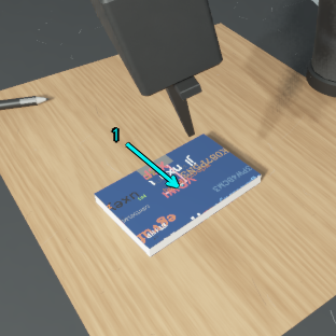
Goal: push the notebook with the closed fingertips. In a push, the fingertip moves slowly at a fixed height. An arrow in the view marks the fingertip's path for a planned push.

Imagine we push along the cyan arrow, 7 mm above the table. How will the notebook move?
It slides along with almost no turn.
